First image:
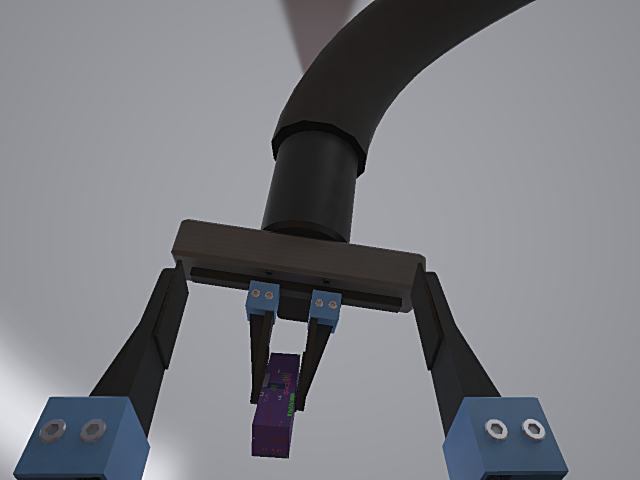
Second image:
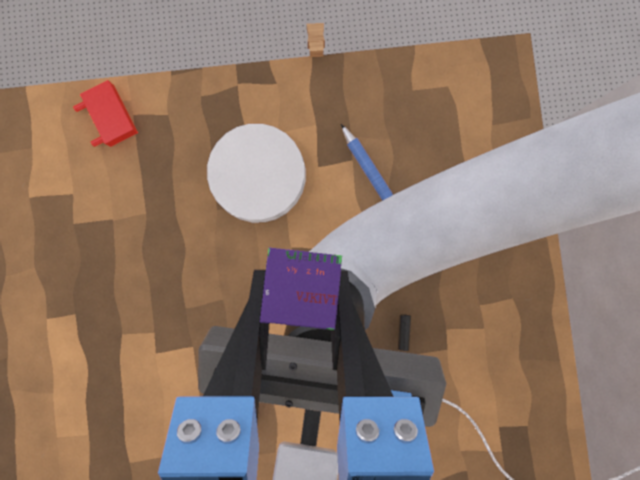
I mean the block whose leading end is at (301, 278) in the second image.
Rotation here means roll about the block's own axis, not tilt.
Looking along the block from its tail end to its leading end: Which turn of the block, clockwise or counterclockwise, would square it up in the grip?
Counterclockwise
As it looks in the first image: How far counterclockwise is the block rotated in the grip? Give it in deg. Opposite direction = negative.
5
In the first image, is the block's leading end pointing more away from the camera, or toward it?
Toward
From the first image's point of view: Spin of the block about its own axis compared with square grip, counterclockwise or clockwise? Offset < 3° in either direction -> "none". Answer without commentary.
Counterclockwise
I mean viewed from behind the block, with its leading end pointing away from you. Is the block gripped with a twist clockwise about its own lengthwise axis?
Yes
